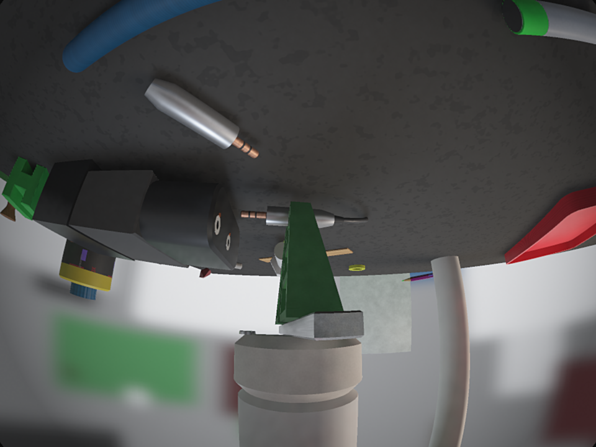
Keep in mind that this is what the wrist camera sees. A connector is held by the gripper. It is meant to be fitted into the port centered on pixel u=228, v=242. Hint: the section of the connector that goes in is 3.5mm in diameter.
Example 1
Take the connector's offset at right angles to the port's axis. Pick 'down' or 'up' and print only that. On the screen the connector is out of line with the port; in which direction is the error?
up
